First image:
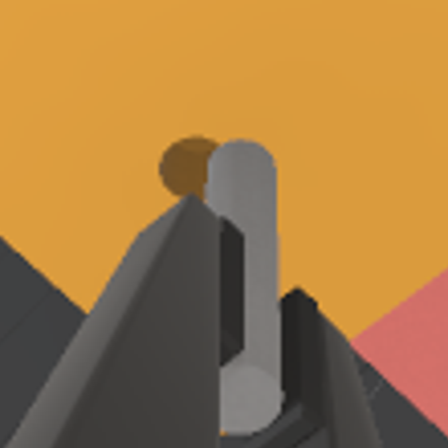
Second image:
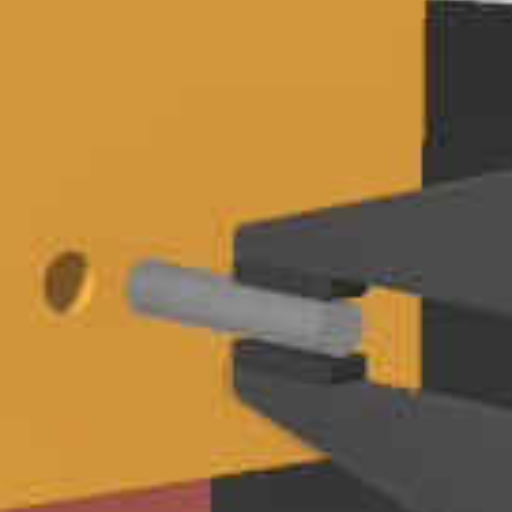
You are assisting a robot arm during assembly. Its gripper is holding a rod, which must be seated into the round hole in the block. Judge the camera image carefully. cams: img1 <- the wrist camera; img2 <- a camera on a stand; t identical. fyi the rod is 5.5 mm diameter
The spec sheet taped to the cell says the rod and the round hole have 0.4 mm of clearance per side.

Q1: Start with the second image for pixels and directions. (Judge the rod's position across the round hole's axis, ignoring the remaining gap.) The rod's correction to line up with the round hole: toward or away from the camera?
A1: Toward
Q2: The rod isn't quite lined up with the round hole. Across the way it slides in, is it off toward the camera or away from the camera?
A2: away
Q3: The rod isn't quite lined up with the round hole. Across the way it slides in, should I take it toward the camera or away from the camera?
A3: toward
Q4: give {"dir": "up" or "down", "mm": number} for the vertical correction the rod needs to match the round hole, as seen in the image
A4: {"dir": "down", "mm": 1}
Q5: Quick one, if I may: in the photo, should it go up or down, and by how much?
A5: Down, 1 mm
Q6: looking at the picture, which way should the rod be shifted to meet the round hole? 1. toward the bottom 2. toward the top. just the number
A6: 1
